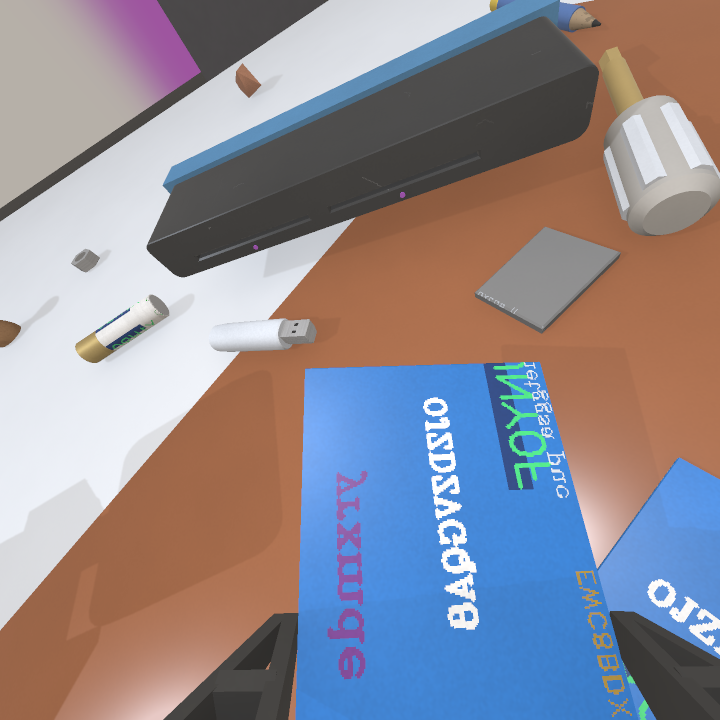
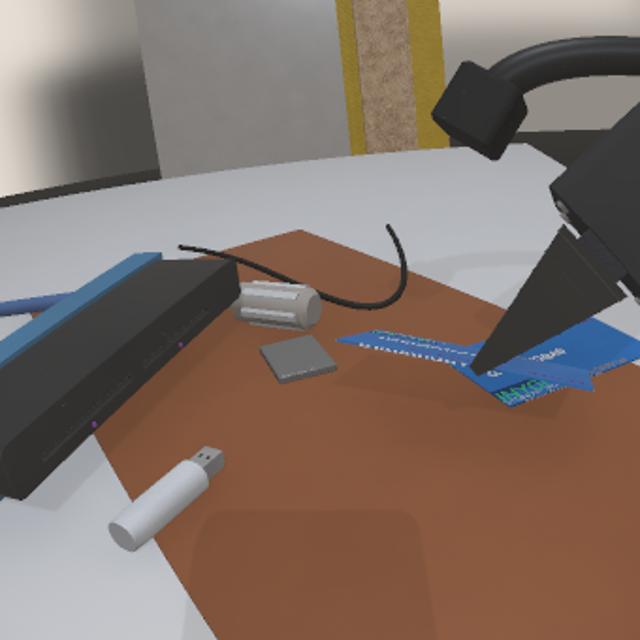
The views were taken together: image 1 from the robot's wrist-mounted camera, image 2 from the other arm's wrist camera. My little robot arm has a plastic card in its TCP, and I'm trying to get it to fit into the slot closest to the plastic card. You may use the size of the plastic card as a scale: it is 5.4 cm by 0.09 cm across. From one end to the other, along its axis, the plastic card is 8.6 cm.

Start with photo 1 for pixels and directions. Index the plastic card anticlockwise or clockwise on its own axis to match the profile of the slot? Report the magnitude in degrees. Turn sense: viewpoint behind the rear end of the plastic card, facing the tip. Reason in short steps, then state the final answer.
Across its tip, its midline runs from (311,368) to (532,362)
Matched to the slot, that would run from (322,382) to (546,344)
So it's rolled about 21° clockwise
Answer: 21 degrees anticlockwise

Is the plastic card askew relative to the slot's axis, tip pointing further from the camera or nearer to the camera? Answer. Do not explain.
nearer
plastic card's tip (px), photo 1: (423,365)
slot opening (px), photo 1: (399,183)
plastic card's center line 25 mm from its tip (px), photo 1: (437,480)
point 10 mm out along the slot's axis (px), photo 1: (401,200)
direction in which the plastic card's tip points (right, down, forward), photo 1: [-0.04, -0.92, 0.39]
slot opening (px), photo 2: (178,335)
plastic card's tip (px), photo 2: (358,334)
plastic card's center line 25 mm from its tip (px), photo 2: (423,347)
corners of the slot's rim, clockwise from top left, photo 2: (145,362), (207,308), (208,311), (146,366)
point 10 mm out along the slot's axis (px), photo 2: (199,336)
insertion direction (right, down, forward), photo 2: [-0.95, -0.06, 0.32]
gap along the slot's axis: 78.0 mm
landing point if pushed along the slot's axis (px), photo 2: (176,328)
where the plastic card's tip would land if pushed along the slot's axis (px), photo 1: (396,175)
